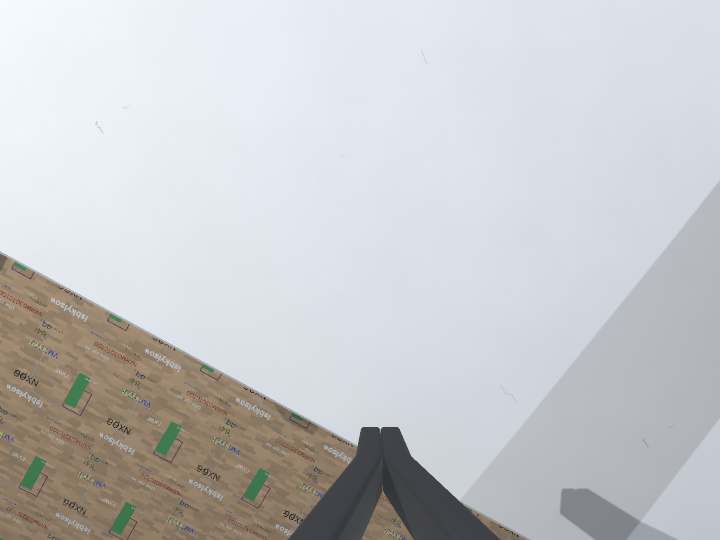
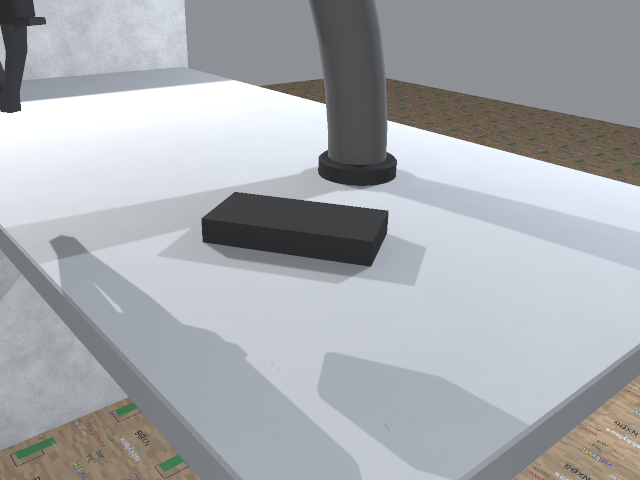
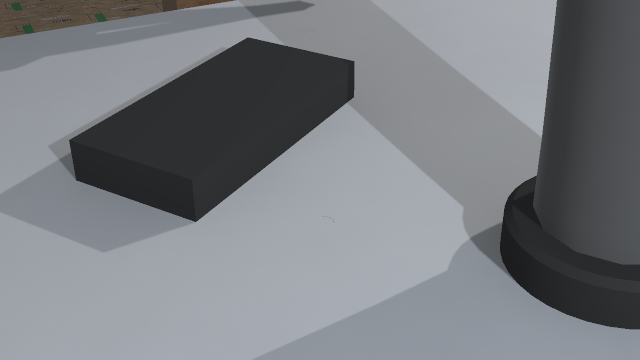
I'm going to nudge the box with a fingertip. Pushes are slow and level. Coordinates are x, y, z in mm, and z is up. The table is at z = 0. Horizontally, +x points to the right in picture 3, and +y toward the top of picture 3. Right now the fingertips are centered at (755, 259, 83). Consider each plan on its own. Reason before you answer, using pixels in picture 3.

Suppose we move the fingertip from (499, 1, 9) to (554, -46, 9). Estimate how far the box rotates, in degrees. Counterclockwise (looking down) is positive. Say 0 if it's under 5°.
Center of mass: (225, 116)
Path: (36, 131) to (129, 178)
Looking along the push, its line passes 70 mm right of the center of mass.
Pushing on the right turns it counterclockwise.
Answer: 22

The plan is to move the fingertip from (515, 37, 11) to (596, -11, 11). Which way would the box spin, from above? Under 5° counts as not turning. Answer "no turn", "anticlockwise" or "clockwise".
Center of mass: (225, 116)
Path: (85, 97) to (228, 138)
Looking along the push, its line passes 19 mm right of the center of mass.
Pushing on the right turns it counterclockwise.
Answer: anticlockwise

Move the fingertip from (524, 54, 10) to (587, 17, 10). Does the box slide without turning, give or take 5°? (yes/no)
Center of mass: (225, 116)
Path: (108, 85) to (215, 115)
The line of the push goes through the center of mass.
That leaves almost no lever to turn it.
Answer: yes

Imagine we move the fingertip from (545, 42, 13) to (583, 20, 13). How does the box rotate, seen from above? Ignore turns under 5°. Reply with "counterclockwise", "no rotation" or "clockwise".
Center of mass: (225, 116)
Path: (141, 88) to (207, 106)
The line of the push goes through the center of mass.
That leaves almost no lever to turn it.
Answer: no rotation

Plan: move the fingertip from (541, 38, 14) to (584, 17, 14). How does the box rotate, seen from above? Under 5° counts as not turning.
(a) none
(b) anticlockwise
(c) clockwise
Center of mass: (225, 116)
Path: (132, 90) to (208, 107)
Looking along the push, its line passes 1 mm right of the center of mass.
That leaves almost no lever to turn it.
Answer: a
